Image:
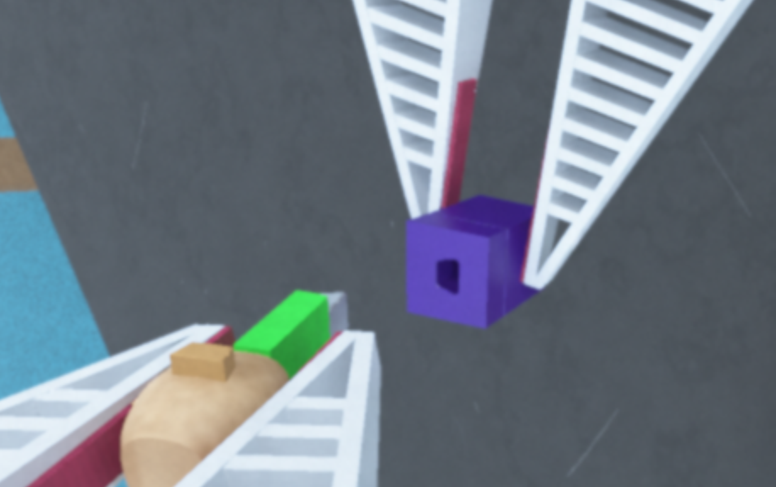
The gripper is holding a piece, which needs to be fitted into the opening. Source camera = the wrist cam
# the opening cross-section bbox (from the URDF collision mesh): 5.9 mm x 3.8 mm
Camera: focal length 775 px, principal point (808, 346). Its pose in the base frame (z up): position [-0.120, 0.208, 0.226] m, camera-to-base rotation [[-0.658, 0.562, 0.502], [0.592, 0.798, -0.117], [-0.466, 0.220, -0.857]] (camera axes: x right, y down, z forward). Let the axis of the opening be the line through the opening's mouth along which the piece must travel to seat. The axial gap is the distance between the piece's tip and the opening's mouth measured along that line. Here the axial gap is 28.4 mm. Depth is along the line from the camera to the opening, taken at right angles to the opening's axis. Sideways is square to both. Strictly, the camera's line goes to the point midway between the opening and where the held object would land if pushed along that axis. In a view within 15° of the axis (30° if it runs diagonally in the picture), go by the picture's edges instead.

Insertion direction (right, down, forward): [0.10, -0.36, 0.93]
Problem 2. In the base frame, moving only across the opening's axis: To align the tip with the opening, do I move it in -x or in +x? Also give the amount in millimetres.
+x, 3.7 mm
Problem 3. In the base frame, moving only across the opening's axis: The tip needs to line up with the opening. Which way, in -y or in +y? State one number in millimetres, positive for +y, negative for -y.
1.6
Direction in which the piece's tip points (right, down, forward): [-0.08, -0.49, 0.87]
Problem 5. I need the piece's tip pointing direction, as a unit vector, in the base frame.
[0.22, -0.54, -0.82]
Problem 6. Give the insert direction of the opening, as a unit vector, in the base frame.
[0.20, -0.33, -0.92]
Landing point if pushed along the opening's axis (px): (452, 253)
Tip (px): (334, 309)
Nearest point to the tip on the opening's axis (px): (328, 336)
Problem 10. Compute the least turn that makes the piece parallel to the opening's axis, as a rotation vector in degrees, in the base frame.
[13, 2, 2]
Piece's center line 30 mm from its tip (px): (186, 453)
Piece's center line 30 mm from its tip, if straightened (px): (110, 413)
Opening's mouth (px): (447, 275)
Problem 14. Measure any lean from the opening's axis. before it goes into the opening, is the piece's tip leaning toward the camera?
no
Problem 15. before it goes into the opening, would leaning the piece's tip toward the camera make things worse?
no
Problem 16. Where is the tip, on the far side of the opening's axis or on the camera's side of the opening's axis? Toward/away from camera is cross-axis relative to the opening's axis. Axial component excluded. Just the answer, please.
Camera's side
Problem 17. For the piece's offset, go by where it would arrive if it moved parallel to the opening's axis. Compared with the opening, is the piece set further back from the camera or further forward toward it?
Further forward
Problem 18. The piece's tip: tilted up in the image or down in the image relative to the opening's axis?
Up
